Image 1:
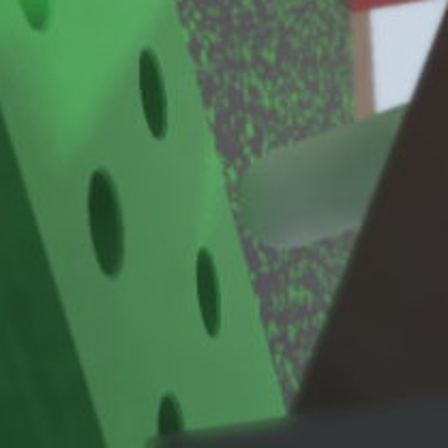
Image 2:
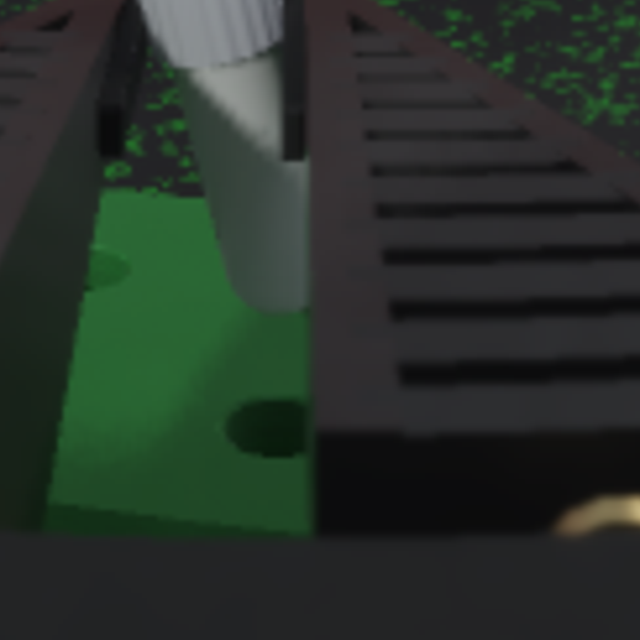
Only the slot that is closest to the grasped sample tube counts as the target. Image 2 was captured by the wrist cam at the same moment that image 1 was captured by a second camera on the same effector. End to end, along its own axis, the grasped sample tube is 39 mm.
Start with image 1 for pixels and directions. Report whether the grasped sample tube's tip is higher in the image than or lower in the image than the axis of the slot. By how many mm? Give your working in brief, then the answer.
Tip at (242, 214), slot at (106, 222)
Gap along the axis ≈ 12.3 mm
Pushed straight in, it lands at (108, 236)
Its miss has a component of 13.6 px toward the bottom of the picture
Scale that way ≈ 11.49 px/mm
Offset = 13.6 / 11.49 = 1.2 mm
Answer: 1.2 mm lower
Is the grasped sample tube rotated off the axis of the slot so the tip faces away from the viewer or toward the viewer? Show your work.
If it were straight, the grasped sample tube would be seen about 77° from end-on
It's seen about 70° from end-on
Its rear end leans 77 - 70 = 7° toward the viewer, so its tip points away from the viewer
Answer: away
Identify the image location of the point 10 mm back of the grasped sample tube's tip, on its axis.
(345, 177)
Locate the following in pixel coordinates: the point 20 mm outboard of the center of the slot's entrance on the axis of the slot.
(325, 186)
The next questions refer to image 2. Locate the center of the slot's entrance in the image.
(277, 425)
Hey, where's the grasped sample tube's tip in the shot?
(288, 307)
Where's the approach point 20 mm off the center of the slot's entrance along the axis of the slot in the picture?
(277, 220)
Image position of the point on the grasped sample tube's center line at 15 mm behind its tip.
(247, 146)
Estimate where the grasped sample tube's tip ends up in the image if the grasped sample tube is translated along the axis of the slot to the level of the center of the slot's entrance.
(288, 429)
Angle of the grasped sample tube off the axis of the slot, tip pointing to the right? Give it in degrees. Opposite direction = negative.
12
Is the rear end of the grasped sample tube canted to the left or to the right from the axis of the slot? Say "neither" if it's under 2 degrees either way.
left
